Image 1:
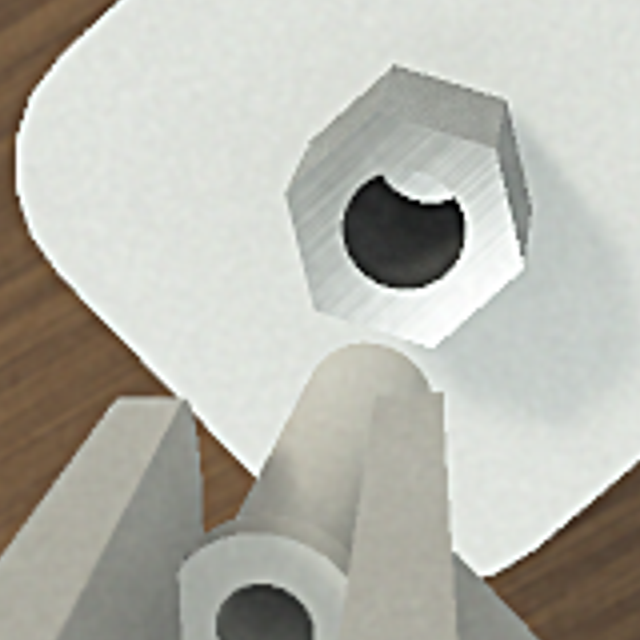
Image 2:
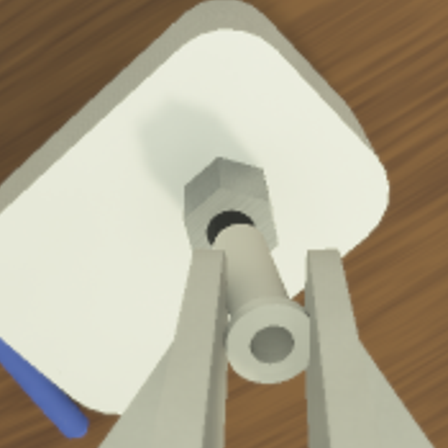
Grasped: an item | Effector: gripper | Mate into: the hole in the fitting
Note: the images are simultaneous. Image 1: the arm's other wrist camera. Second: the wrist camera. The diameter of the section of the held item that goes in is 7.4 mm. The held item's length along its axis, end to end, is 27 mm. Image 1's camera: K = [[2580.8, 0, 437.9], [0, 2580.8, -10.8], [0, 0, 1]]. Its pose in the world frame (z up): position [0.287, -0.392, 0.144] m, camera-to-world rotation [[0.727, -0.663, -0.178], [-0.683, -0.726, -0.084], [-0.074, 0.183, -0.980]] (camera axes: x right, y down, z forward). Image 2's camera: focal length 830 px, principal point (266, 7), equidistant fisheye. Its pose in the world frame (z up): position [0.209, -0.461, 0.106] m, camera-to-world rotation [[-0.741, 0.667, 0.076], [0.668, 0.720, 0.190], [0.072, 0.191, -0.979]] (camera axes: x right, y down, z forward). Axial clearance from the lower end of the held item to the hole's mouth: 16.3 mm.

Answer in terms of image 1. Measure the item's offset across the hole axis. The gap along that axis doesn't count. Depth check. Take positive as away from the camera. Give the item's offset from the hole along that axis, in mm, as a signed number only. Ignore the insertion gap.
+6

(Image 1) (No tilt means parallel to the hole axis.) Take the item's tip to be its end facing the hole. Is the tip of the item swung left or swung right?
It's swung right.

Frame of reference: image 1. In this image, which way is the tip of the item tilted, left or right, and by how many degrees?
Right, 4 degrees

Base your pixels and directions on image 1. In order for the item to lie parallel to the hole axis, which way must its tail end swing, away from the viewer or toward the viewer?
toward

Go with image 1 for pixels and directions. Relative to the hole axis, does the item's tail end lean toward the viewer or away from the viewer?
away
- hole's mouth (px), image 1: (404, 230)
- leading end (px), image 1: (369, 403)
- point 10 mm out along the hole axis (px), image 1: (389, 276)
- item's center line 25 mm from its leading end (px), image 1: (272, 613)
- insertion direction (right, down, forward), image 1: [0.07, -0.18, 0.98]
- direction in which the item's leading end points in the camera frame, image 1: [0.16, -0.25, 0.95]
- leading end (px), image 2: (239, 248)
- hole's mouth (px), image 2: (231, 232)
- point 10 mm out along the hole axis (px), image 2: (233, 262)
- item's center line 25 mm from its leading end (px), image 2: (269, 337)
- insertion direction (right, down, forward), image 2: [-0.07, -0.19, 0.98]
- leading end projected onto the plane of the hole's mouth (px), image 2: (235, 200)
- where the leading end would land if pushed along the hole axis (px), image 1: (395, 315)

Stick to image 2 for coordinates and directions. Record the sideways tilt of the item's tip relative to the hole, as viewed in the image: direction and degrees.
Left, 5°
